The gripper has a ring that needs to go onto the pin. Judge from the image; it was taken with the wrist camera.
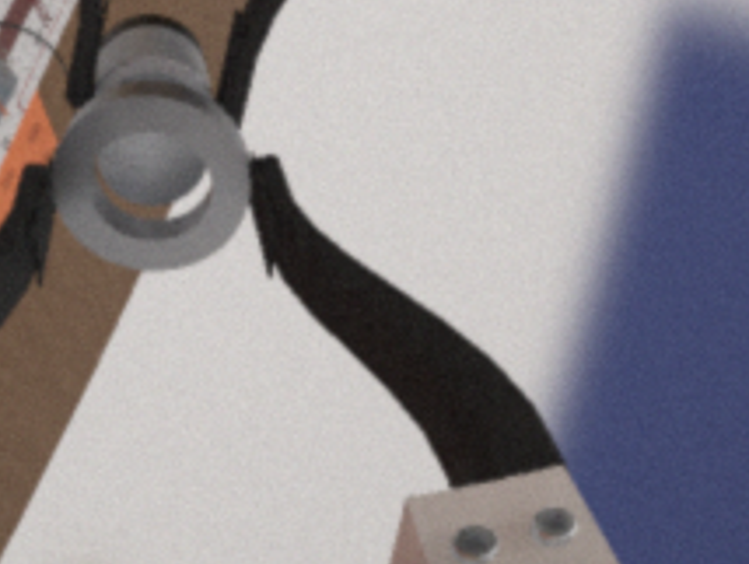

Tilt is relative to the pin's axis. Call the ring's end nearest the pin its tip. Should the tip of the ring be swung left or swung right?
It should be swung left.
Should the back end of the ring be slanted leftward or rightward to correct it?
It should be slanted rightward.
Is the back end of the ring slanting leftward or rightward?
It slants leftward.
